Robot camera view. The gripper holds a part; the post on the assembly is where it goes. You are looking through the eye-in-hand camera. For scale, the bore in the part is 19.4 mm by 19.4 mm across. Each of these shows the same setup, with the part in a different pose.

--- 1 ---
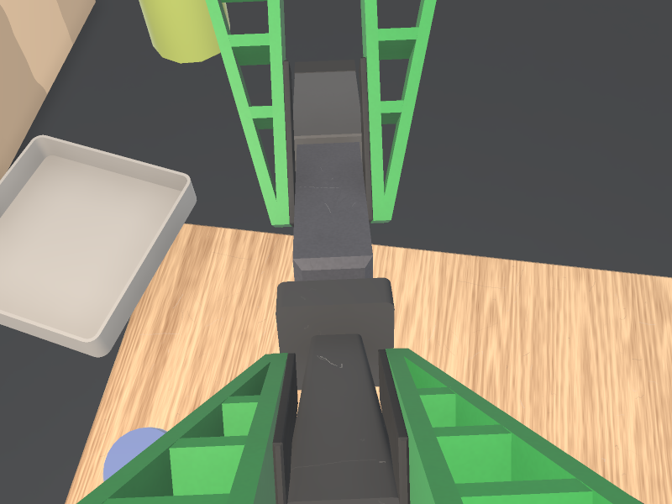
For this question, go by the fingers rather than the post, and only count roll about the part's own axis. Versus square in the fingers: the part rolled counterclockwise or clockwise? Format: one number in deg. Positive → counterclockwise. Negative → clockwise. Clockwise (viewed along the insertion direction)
0
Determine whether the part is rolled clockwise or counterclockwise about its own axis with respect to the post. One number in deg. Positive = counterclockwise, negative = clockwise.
0
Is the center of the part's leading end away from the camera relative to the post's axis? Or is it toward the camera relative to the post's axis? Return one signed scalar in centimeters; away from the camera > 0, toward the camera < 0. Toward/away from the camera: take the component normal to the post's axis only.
0.0
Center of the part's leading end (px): [335, 321]
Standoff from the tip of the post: 1.0 cm

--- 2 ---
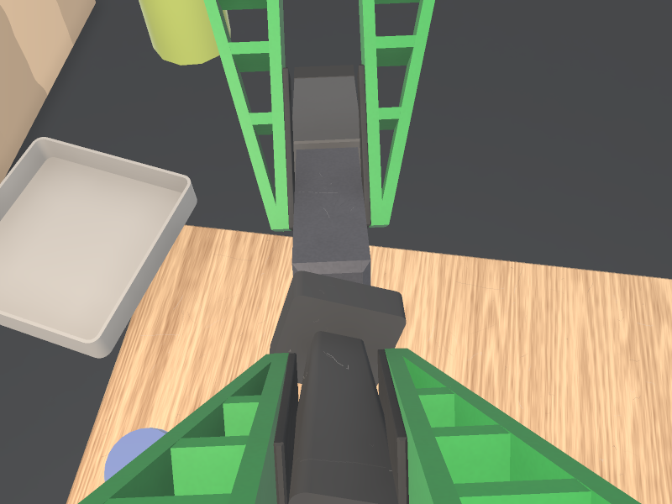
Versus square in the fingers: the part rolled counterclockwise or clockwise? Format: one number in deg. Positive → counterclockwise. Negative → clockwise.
-19
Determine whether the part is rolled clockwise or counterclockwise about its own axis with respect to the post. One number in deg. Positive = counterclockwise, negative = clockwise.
-19
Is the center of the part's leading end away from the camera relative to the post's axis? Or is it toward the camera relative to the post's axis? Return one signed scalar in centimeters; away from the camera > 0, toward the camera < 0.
-0.3
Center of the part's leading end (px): [334, 322]
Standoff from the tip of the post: 1.2 cm
